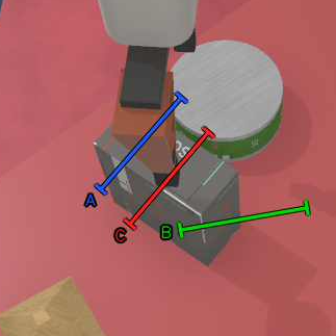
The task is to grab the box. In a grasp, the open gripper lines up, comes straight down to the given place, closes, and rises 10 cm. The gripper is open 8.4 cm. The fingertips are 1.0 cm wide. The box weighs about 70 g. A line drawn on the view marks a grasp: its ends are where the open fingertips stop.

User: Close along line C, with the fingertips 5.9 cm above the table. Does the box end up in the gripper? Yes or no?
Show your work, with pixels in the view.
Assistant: Open fingertips: (129, 224) and (208, 132)
Way in: clear.
The fingers overlap it by 2.4 cm from their tips.
Width at the pads: 3.8 cm
Once gripped, the pads press on it head-on.
Weight: about 70 g
Center of mass: (171, 187), 0.2 cm horizontally from the middle of where it's gripped
The pads can hold that.
Answer: Yes
